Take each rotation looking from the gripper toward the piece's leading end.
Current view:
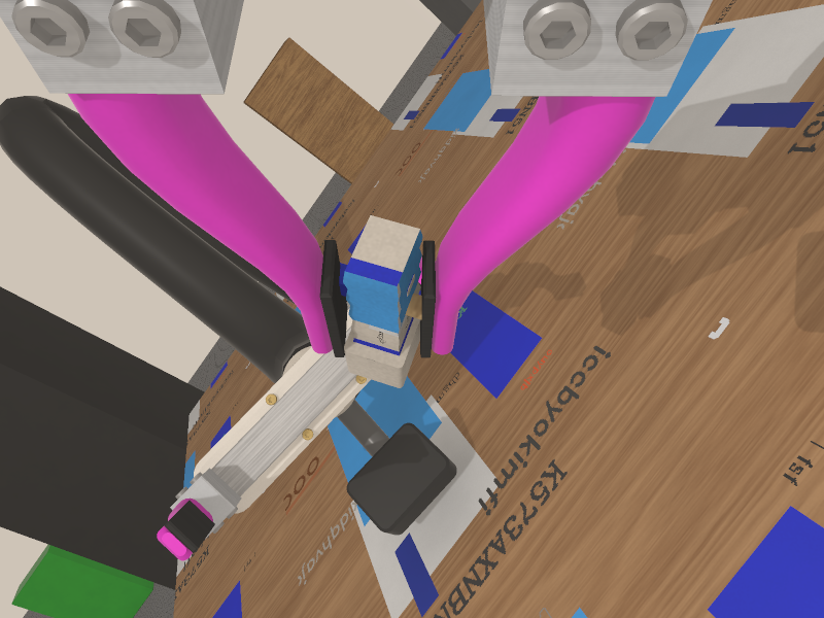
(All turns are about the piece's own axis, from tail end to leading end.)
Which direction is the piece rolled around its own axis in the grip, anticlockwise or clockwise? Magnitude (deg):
18° clockwise

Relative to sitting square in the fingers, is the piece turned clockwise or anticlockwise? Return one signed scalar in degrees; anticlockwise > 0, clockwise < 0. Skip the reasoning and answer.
-18
